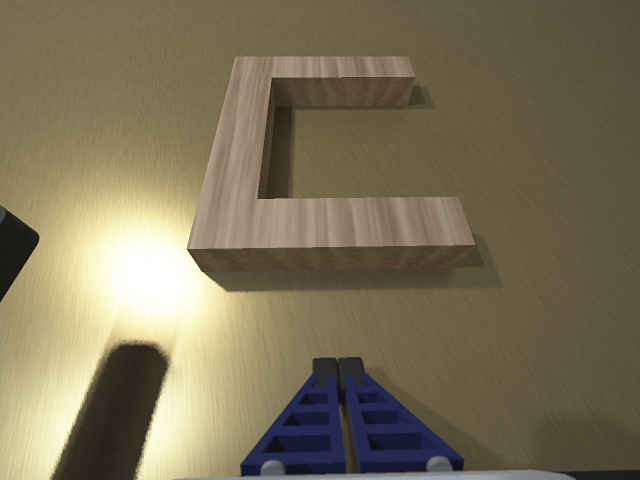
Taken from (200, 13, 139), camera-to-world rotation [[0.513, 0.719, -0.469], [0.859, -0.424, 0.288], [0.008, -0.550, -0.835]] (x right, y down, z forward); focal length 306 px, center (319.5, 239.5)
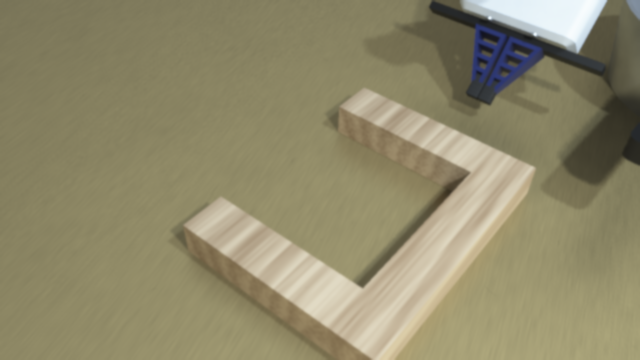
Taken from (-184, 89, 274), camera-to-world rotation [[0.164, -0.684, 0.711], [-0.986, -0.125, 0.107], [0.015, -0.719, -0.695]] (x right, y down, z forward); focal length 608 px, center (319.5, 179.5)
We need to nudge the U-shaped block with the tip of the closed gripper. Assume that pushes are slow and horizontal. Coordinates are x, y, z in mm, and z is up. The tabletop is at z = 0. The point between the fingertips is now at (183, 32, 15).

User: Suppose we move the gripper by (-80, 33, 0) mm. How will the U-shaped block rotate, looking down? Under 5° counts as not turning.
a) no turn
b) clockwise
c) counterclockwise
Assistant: a

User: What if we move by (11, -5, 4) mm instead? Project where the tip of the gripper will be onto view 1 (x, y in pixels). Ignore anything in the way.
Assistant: (342, 402)

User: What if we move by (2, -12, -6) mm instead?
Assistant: (311, 391)
